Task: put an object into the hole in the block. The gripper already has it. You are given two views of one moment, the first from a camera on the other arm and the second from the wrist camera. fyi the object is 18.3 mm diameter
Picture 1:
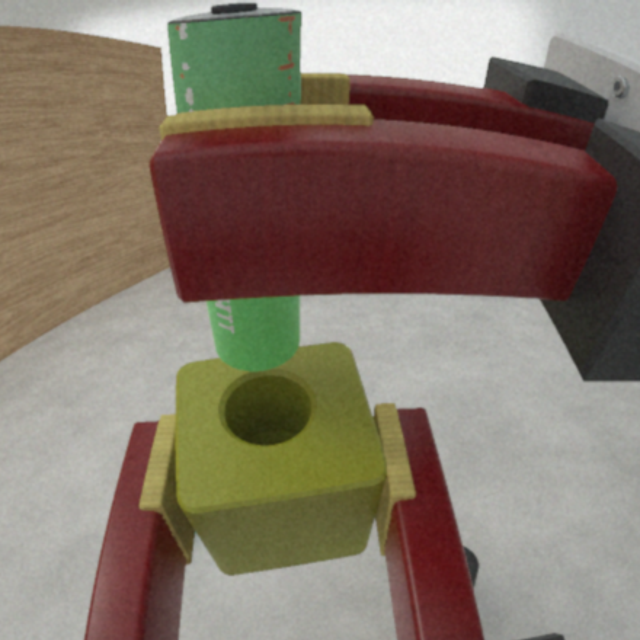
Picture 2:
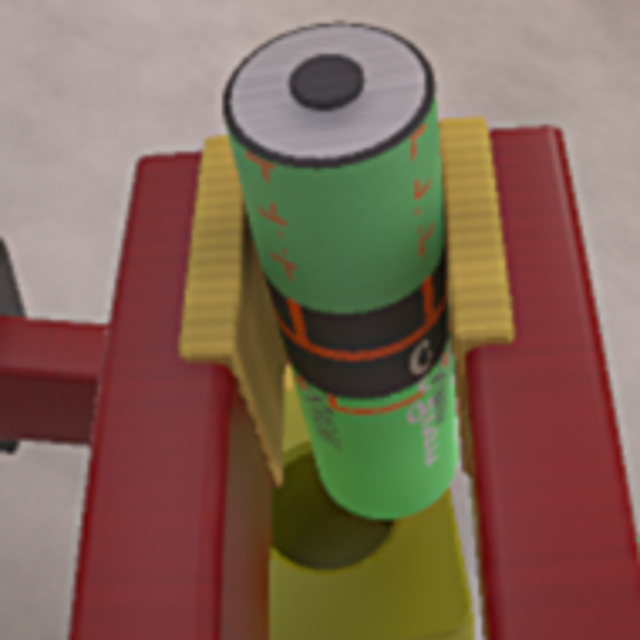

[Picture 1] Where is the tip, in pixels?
(257, 340)
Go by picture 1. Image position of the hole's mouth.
(267, 405)
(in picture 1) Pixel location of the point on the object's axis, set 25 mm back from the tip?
(247, 241)
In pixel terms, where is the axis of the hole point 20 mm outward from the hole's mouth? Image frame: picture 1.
(258, 339)
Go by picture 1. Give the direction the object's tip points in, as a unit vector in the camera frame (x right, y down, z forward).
[-0.05, 0.56, 0.83]
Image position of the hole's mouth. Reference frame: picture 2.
(326, 504)
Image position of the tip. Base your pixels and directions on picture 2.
(388, 457)
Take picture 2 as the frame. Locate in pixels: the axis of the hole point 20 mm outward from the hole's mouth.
(306, 433)
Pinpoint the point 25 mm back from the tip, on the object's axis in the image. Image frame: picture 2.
(370, 352)
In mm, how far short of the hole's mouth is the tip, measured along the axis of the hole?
10.4 mm
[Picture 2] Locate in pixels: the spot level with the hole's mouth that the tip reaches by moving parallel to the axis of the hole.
(394, 493)
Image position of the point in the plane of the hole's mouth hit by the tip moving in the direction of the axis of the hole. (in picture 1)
(261, 373)
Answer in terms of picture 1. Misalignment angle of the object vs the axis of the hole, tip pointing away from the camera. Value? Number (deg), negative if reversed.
0
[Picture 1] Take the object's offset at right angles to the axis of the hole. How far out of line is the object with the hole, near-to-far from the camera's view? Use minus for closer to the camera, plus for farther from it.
+9.5 mm
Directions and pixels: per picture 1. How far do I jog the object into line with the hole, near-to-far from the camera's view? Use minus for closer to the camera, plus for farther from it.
-9.5 mm
